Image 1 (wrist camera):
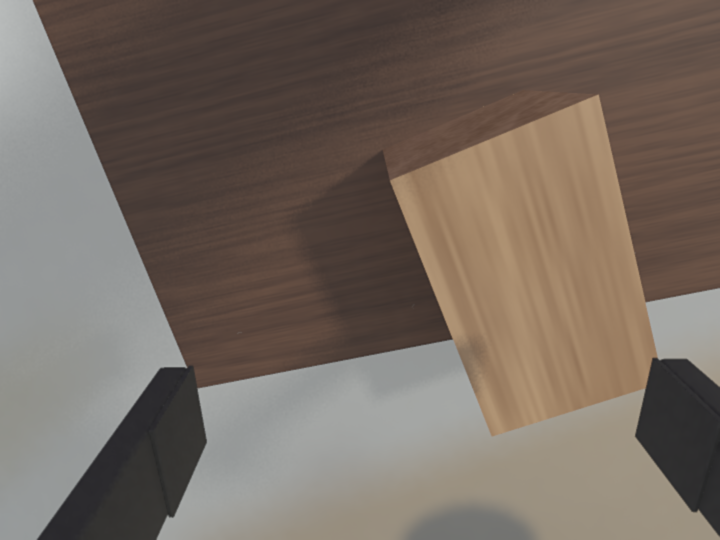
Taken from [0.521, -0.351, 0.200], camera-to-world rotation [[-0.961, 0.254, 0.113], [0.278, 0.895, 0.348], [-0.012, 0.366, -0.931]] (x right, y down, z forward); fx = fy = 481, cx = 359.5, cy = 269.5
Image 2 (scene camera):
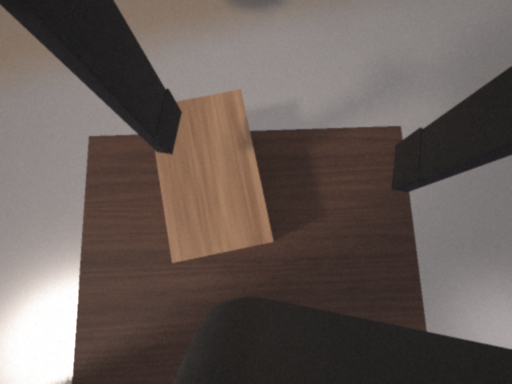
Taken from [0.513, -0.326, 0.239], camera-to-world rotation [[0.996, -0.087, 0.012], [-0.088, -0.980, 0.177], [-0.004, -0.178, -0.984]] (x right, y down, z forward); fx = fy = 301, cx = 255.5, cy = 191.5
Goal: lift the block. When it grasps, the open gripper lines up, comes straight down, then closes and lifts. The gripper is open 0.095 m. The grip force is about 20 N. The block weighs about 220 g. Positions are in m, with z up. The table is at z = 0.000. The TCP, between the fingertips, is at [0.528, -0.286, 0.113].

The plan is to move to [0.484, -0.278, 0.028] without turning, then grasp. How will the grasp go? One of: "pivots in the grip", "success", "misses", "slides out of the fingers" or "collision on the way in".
success

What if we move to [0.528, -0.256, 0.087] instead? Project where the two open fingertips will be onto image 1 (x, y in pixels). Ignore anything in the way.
[270, 431] and [601, 426]
